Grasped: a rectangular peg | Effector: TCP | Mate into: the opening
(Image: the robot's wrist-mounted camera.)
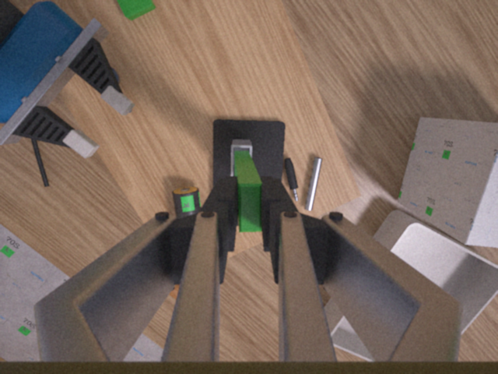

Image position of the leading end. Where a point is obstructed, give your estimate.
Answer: [241, 166]
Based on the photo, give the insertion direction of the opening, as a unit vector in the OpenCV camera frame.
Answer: [-0.03, -0.28, 0.96]
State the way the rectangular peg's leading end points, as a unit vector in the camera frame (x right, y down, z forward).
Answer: [-0.07, -0.28, 0.96]
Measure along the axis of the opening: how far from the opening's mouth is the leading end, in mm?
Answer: Unclear from nearly end-on: about 0 to 17 mm. A side view would help.
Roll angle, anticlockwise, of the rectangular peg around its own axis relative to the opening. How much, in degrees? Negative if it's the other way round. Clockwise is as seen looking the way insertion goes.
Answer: 2
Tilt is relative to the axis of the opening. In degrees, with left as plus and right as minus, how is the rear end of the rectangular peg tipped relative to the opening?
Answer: -2°
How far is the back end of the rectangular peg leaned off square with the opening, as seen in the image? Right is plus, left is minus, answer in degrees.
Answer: 2°
